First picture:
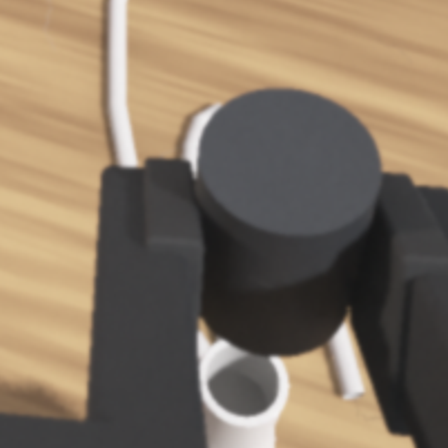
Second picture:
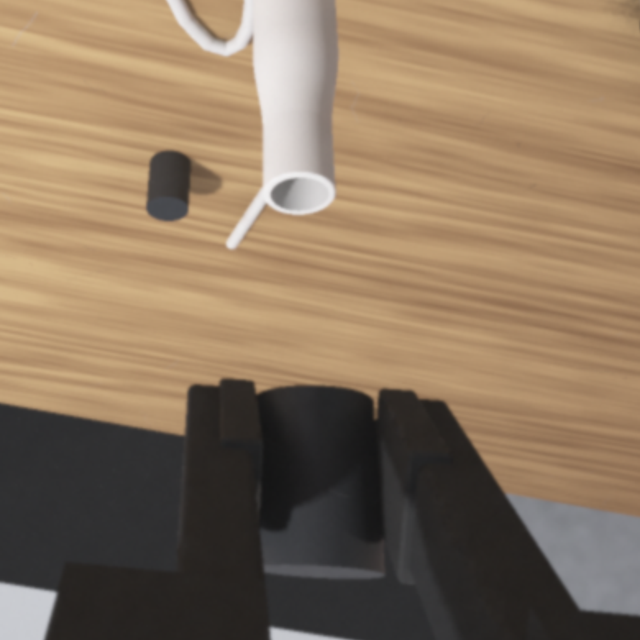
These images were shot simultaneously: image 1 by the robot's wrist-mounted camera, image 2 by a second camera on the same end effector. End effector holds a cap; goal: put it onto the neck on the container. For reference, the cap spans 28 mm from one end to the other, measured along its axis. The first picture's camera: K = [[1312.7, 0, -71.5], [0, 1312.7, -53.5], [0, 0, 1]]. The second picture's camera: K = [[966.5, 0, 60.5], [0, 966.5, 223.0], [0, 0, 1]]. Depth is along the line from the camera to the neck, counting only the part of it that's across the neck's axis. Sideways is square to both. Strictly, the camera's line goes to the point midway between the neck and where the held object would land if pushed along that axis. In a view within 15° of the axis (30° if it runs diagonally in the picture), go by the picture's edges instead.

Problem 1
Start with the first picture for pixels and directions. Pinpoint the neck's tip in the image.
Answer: (242, 380)
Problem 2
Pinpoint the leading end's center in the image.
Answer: (268, 285)
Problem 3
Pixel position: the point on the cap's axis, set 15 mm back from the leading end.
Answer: (278, 220)
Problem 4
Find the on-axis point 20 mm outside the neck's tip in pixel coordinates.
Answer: (256, 339)
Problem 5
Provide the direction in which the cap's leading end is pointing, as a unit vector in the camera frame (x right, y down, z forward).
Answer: [0.10, 0.70, 0.71]
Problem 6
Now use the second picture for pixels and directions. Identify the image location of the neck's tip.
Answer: (299, 194)
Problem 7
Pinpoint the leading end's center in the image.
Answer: (312, 399)
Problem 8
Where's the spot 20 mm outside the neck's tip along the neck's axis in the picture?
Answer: (301, 282)
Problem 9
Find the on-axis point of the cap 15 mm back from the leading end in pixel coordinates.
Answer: (315, 490)
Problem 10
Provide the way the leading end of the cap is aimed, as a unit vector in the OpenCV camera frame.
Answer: [0.07, -0.91, 0.41]
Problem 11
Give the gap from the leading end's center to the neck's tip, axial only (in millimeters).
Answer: 43.5
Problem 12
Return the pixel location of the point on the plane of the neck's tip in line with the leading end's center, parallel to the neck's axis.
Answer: (305, 192)
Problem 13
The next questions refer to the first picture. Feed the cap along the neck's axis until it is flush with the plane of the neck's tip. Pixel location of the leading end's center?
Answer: (235, 384)
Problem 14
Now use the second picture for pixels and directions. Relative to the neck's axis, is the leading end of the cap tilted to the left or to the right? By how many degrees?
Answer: 0.2° left
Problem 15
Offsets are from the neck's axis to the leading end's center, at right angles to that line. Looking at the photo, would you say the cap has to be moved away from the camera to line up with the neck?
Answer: Yes
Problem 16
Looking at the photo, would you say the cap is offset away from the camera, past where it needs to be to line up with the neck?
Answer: No
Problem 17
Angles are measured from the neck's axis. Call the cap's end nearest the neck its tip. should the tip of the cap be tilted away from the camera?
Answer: yes
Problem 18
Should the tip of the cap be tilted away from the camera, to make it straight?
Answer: Yes
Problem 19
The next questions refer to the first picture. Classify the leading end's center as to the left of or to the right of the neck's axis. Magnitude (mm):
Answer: 0.8 mm left
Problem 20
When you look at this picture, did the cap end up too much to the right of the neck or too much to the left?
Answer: left
